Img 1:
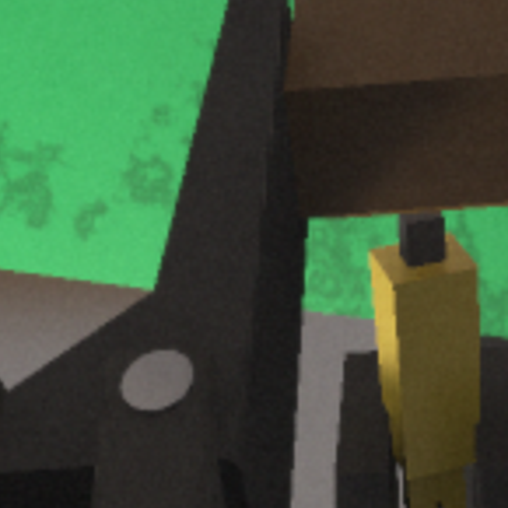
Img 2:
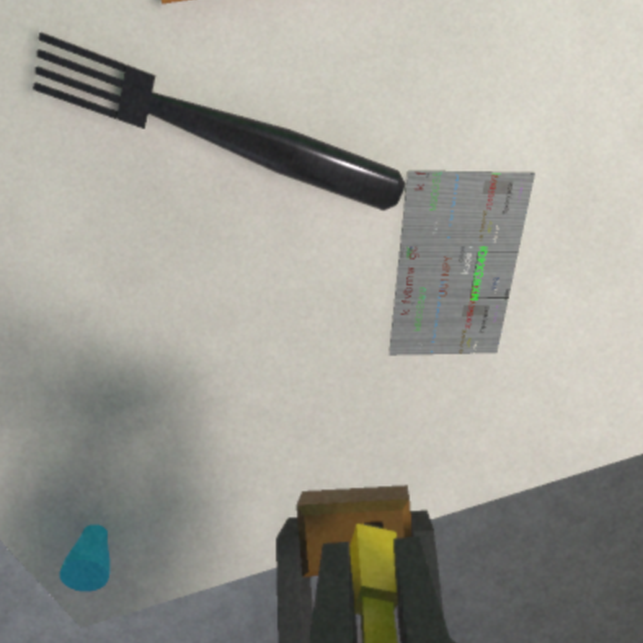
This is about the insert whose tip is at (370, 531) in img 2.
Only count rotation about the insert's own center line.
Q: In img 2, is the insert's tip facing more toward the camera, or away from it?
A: away
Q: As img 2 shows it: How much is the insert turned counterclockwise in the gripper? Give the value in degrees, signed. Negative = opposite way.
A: -19
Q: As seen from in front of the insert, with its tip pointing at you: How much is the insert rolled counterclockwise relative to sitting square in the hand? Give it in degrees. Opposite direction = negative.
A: +19
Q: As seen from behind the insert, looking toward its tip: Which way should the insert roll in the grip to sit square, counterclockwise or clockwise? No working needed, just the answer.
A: counterclockwise
